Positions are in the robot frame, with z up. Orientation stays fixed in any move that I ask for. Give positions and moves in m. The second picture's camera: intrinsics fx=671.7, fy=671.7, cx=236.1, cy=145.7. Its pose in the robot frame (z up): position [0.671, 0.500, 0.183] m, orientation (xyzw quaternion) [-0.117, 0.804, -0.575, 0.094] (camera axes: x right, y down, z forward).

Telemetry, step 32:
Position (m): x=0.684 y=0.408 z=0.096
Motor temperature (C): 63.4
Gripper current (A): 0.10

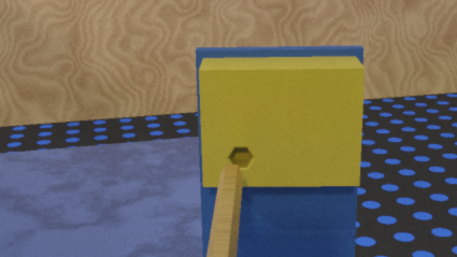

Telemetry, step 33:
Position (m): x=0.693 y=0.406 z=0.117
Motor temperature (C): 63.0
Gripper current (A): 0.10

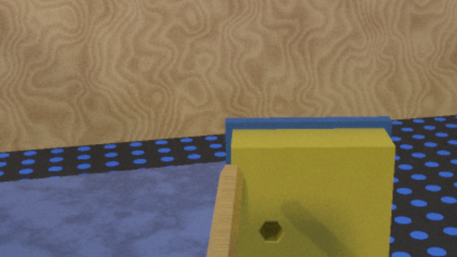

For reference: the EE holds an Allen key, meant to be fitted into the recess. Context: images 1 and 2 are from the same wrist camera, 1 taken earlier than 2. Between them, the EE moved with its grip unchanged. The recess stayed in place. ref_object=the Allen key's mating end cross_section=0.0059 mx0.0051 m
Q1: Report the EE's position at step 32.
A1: x=0.684 y=0.408 z=0.096
